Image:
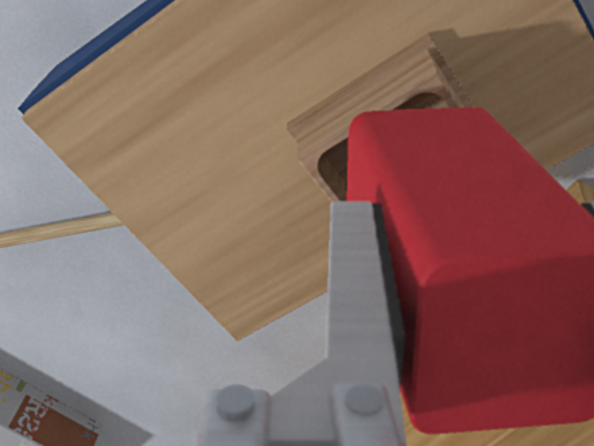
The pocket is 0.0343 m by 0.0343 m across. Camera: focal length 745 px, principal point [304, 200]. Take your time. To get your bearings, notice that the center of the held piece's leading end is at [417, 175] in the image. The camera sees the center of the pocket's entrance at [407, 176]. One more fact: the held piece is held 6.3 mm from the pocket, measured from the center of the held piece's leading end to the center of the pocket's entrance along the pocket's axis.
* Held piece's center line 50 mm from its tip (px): [487, 293]
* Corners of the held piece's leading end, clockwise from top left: [351, 113], [491, 107], [477, 232], [348, 239]
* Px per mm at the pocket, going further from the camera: 3.6
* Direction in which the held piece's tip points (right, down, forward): [-0.10, -0.43, 0.90]
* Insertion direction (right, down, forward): [0.00, -0.51, 0.86]
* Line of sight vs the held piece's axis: 28°
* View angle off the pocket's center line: 29°
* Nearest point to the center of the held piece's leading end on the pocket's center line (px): [410, 189]
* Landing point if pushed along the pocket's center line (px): [413, 163]

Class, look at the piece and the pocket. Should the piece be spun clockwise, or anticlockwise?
anticlockwise

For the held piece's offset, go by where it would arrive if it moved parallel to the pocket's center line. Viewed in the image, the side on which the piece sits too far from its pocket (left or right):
Right

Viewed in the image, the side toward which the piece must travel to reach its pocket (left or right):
Left

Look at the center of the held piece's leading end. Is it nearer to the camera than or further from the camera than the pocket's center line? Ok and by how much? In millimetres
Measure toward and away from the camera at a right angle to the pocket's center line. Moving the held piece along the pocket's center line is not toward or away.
Nearer, 3.2 mm

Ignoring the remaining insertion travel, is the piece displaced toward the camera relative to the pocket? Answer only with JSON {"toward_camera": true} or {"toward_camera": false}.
{"toward_camera": true}

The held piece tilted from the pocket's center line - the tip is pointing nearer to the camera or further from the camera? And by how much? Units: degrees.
Further, 3°

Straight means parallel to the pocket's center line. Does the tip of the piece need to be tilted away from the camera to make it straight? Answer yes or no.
no

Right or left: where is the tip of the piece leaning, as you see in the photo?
left

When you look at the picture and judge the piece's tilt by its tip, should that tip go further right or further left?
The tip should go further right.

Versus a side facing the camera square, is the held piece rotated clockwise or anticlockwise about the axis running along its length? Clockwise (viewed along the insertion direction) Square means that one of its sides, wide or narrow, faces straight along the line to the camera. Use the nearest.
Clockwise
